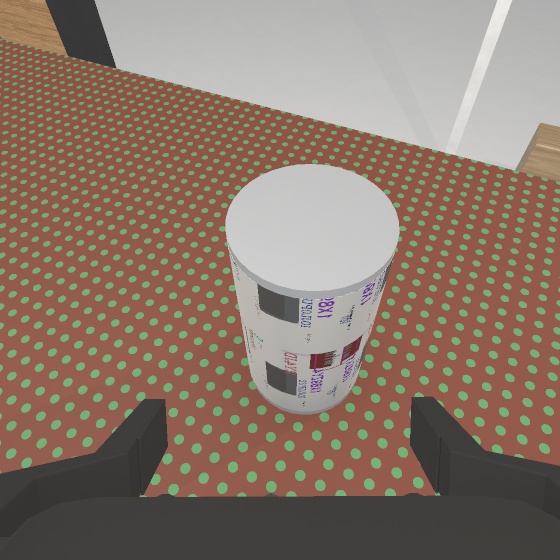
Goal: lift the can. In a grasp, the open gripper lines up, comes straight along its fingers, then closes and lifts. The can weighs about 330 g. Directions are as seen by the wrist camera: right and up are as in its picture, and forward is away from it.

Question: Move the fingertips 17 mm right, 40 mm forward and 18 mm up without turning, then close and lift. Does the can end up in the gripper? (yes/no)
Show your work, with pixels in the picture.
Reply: Open fingertips: (239, 338) and (423, 337)
Their height above the table: 100 mm
Way in: clear.
Between the pads: nothing. They close 1 mm short of it.
Answer: no

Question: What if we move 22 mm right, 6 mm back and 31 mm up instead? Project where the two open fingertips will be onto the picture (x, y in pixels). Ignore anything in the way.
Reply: (243, 312) and (501, 309)

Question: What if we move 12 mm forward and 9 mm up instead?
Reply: (177, 380) and (398, 378)
